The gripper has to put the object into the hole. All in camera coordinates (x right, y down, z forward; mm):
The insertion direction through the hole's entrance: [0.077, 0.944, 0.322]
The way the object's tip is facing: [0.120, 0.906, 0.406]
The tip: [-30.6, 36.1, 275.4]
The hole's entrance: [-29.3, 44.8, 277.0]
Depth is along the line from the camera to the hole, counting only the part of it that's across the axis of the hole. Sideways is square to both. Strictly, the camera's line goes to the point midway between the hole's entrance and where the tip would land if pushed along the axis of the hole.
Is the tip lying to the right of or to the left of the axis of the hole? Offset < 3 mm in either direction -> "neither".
neither

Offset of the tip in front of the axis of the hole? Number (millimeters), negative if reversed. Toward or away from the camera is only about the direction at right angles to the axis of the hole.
-1.3

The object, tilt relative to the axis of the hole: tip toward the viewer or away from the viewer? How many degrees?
4.8° away

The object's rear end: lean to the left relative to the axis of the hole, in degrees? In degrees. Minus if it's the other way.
3.3
